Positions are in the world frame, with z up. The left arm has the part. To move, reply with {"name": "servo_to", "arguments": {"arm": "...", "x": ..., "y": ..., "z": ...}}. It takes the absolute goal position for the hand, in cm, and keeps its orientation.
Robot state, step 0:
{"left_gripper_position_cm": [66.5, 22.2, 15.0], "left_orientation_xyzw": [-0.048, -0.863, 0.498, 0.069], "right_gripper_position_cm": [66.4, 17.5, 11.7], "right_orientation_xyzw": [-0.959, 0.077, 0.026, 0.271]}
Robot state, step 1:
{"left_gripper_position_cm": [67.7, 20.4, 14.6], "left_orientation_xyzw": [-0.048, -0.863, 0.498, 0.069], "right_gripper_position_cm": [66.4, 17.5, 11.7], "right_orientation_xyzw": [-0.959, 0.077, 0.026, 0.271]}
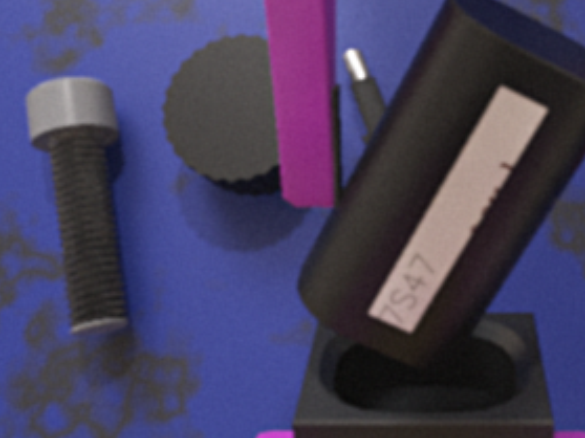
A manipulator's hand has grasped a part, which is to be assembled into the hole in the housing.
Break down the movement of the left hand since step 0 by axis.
[1.2, -1.8, -0.4]
